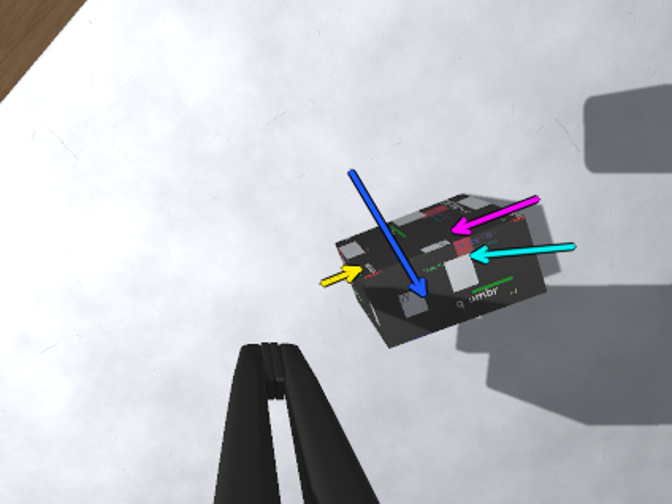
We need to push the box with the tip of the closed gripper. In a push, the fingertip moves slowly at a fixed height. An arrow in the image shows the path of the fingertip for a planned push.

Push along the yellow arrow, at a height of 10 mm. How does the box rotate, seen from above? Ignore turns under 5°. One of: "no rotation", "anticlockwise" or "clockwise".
no rotation
